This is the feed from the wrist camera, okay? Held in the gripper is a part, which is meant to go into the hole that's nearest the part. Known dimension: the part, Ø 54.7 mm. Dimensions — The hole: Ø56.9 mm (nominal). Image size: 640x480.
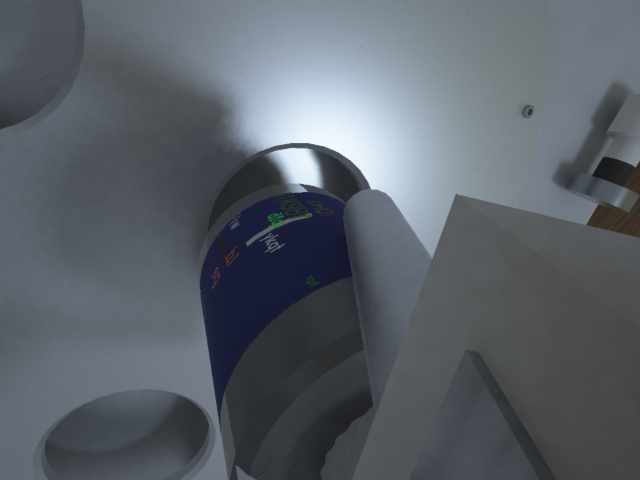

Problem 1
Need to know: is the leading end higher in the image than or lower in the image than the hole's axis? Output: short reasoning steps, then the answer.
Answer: Leading end at (285, 263), hole at (295, 234)
Gap along the axis ≈ 7.1 mm
Pushed straight in, it lands at (279, 254)
Its miss has a component of 17.4 px toward the bottom of the picture
Scale that way ≈ 2.66 px/mm
Offset = 17.4 / 2.66 = 6.5 mm
Answer: Lower

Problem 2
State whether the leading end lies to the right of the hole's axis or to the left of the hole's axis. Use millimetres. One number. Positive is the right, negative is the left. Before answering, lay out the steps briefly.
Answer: Leading end at (285, 263), hole at (295, 234)
Gap along the axis ≈ 7.1 mm
Pushed straight in, it lands at (279, 254)
Its miss has a component of 16.6 px to the left
Scale that way ≈ 2.89 px/mm
Offset = 16.6 / 2.89 = 5.7 mm
Answer: -5.7
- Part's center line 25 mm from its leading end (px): (309, 305)
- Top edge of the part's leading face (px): (282, 188)
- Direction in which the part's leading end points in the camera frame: [-0.34, -0.40, 0.85]
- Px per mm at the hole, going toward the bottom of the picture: 2.7
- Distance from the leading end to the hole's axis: 8.7 mm
